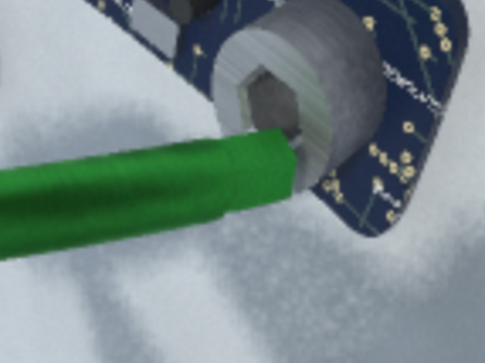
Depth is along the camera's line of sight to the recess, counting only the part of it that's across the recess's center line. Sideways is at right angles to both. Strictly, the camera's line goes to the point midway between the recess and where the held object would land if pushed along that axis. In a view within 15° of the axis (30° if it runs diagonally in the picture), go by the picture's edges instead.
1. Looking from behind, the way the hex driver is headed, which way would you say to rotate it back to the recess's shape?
Counterclockwise.

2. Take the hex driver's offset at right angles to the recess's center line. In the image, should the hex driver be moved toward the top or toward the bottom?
Top

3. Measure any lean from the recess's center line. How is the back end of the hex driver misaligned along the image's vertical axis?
Tilted up
